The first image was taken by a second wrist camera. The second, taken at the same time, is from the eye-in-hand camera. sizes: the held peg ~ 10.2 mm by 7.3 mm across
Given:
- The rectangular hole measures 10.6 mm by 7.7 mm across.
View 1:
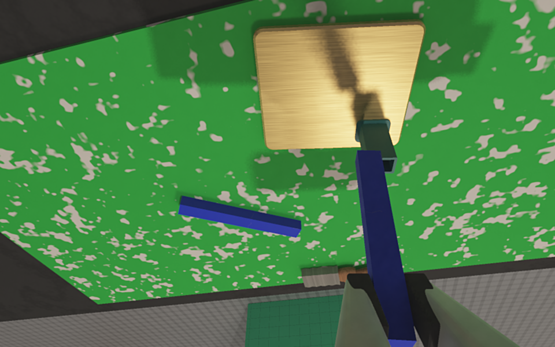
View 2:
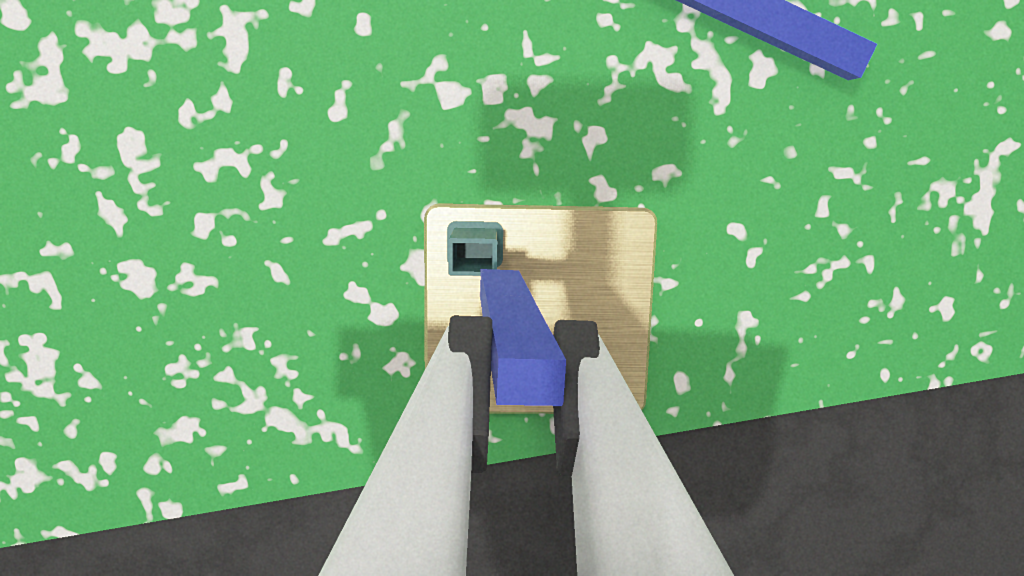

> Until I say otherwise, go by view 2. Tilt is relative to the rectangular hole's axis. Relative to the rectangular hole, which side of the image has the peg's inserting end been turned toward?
Left

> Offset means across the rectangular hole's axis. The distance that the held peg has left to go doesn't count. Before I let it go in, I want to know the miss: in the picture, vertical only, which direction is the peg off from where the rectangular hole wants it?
Down

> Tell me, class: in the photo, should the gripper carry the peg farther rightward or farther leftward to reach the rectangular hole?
It should carry it farther leftward.
